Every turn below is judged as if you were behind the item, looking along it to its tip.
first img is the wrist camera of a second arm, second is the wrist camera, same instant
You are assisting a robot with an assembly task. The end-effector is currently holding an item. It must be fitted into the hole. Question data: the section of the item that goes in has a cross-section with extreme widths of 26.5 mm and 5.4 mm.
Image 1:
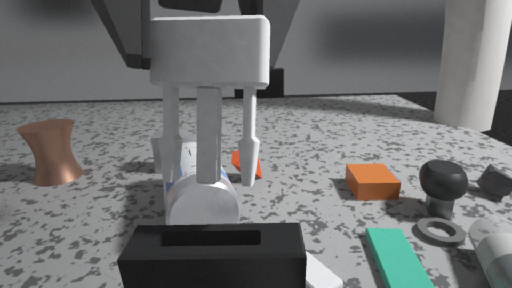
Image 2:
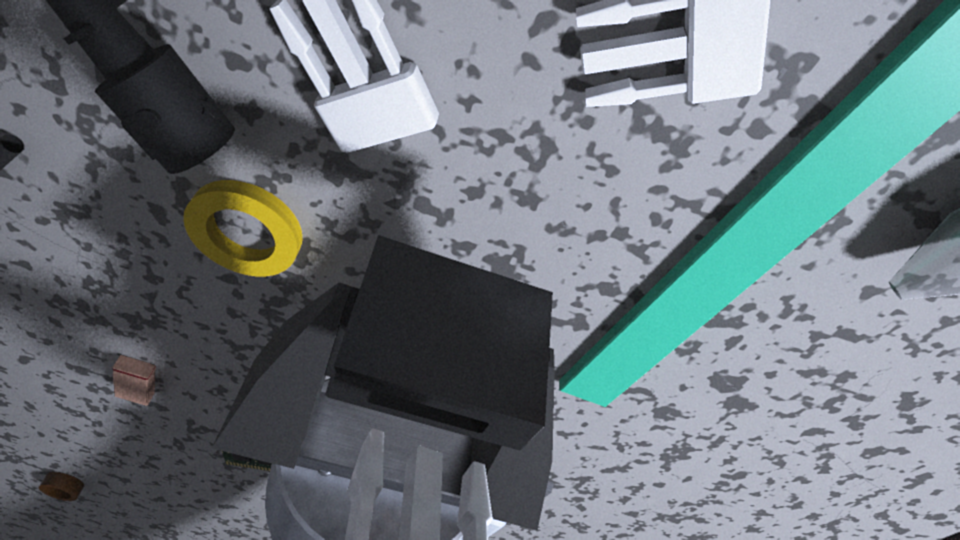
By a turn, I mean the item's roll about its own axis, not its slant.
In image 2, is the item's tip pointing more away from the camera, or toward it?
Away
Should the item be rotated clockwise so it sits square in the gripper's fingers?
No
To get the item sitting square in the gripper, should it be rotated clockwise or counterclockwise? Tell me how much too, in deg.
28° counterclockwise
